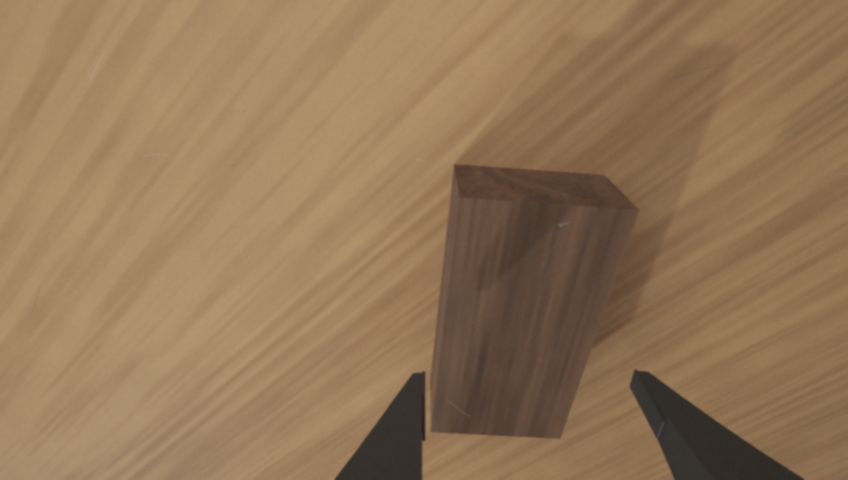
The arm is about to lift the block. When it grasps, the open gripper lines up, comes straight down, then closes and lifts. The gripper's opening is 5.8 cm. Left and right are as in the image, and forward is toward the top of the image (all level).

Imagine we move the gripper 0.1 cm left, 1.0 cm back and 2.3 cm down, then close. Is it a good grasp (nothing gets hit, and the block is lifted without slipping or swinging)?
Yes.

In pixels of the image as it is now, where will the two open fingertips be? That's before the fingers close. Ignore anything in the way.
[421, 349] and [593, 348]

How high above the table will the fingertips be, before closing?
1.9 cm
